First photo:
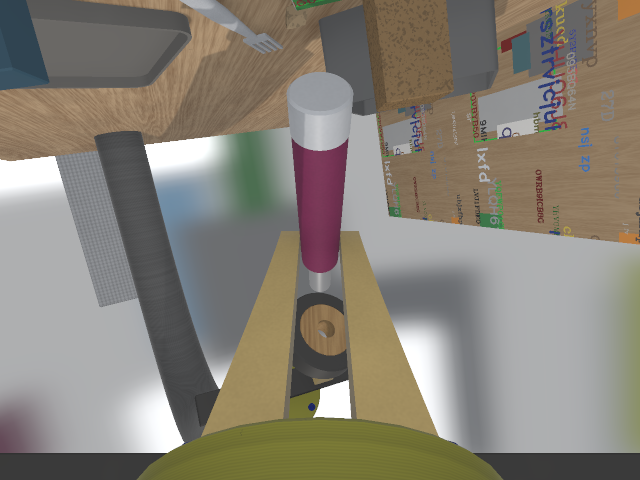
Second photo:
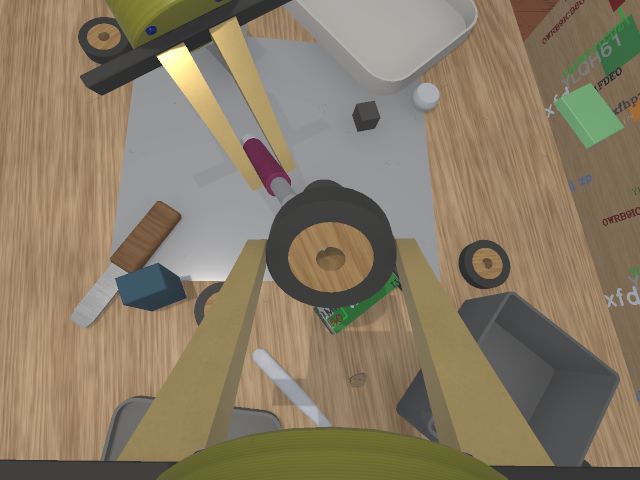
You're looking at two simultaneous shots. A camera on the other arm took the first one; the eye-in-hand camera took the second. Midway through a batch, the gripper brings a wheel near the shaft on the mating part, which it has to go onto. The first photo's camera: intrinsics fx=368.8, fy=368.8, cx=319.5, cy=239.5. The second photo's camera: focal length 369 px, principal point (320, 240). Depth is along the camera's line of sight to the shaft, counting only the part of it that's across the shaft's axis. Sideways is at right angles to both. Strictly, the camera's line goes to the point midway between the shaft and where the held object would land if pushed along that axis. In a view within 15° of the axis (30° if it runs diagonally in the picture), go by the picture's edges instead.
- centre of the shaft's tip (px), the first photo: (319, 282)
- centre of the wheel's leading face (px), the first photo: (326, 328)
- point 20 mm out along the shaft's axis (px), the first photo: (319, 300)
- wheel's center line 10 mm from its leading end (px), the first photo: (319, 336)
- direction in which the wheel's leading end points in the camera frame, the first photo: [0.35, -0.61, -0.71]
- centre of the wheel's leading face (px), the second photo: (330, 240)
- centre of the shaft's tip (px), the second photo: (291, 203)
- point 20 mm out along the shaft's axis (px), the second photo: (305, 222)
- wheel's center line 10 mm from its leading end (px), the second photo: (330, 256)
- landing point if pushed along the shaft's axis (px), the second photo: (293, 191)
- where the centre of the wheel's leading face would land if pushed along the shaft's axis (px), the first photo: (327, 293)
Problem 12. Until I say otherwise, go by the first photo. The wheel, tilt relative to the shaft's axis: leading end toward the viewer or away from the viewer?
away
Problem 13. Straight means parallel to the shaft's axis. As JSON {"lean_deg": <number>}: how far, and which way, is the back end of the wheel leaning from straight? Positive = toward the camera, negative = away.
{"lean_deg": 10}
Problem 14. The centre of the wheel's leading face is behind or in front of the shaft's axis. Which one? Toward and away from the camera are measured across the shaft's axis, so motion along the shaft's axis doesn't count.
in front
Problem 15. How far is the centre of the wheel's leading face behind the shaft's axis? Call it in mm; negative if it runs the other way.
-5.2
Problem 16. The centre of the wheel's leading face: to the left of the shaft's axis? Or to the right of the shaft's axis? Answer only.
right
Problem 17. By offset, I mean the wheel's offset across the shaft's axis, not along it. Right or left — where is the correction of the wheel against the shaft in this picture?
Left
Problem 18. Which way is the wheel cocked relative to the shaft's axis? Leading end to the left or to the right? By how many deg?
20 degrees right
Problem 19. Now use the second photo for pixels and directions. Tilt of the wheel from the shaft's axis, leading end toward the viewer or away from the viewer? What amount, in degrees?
12 degrees away
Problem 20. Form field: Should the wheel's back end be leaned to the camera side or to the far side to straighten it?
The back end should be leaned 12° to the far side.
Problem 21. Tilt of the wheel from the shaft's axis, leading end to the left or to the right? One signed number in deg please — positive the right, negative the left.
19
